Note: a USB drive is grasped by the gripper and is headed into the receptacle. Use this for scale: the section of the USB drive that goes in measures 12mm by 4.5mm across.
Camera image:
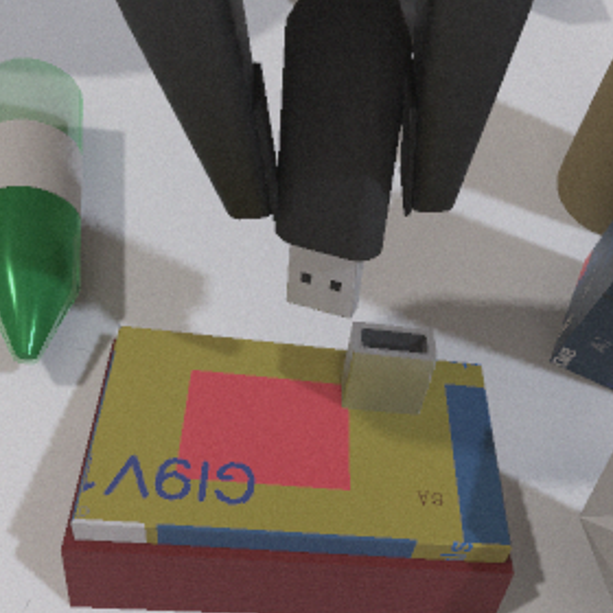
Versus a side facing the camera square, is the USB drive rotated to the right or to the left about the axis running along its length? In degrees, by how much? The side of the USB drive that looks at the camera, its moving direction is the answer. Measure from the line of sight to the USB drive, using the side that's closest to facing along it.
left, 16°

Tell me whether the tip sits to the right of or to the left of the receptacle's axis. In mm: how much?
left, 14.3 mm

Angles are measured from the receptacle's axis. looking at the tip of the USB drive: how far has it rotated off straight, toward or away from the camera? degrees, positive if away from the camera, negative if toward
-10°

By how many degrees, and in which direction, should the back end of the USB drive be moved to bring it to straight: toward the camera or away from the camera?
10°, toward the camera

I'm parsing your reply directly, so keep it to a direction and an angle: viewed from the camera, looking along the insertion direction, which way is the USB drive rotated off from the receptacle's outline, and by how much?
clockwise 19°

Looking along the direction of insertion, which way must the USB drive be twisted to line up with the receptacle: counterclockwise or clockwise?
counterclockwise

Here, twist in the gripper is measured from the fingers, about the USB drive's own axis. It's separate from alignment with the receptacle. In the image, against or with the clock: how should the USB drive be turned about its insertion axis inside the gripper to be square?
against the clock

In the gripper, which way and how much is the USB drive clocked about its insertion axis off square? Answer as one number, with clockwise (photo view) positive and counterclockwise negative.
19°

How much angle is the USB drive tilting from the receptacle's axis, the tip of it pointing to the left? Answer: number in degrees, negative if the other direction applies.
-3

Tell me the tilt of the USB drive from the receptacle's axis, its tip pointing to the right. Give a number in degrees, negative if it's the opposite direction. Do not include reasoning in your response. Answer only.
+3

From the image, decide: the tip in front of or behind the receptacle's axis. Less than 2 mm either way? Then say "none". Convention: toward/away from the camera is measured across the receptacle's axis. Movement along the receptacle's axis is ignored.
in front

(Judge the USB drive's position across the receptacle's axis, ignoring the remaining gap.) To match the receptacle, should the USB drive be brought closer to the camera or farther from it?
Farther
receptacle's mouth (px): (394, 340)
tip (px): (322, 305)
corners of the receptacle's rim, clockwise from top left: (361, 327), (426, 335), (428, 354), (361, 347)
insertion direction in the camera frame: [-0.20, 0.61, 0.77]
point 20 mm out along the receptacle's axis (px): (417, 255)
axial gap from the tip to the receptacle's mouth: 7.8 mm
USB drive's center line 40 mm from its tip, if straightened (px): (356, 82)
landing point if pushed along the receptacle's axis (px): (316, 337)
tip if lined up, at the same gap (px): (402, 309)
